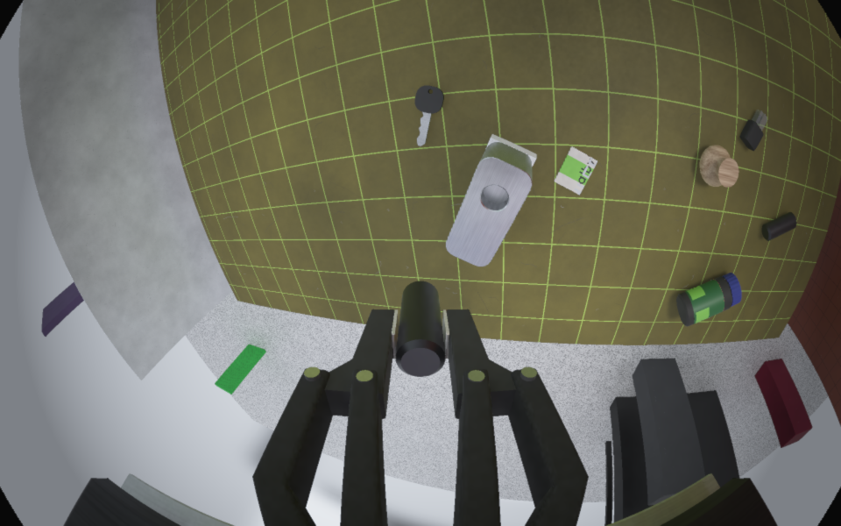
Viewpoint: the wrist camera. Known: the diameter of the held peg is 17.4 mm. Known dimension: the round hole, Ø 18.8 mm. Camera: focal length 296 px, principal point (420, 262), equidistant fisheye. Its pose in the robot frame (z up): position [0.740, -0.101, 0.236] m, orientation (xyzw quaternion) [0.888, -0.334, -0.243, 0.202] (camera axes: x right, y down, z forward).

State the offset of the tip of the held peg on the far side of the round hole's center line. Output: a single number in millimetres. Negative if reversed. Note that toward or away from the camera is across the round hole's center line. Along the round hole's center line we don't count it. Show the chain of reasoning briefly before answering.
Tip at (420, 295), round hole at (494, 198)
Gap along the axis ≈ 86.2 mm
Pushed straight in, it lands at (460, 212)
Its miss has a component of 25.1 px farther from the camera
Scale that way ≈ 1.28 px/mm
Offset = 25.1 / 1.28 = 19.6 mm
=> 19.6
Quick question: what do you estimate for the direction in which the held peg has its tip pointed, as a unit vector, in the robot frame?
[-0.34, 0.08, -0.94]
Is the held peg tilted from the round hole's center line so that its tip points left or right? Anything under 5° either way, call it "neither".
Left
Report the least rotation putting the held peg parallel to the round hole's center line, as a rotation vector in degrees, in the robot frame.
[-2, -25, -1]
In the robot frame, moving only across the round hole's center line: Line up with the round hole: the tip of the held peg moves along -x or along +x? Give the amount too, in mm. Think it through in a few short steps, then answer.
Move right ≈ 18.6 mm, along [0.48, -0.88, 0.01]
Move farther from the camera ≈ -19.6 mm, along [-0.87, -0.48, -0.10]
x: 18.6 × 0.48 + -19.6 × -0.87 = 26.0 mm
=> 26.0 mm +x
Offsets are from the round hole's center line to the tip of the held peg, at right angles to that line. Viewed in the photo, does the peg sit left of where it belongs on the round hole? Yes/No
Yes
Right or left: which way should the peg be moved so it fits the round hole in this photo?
right
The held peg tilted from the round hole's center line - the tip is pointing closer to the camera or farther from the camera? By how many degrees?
21° farther
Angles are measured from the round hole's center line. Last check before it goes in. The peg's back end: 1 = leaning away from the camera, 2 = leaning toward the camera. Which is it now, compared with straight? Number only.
2
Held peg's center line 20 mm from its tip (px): (420, 317)
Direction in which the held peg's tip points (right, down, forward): [0.00, -0.38, 0.93]
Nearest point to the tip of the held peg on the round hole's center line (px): (469, 282)
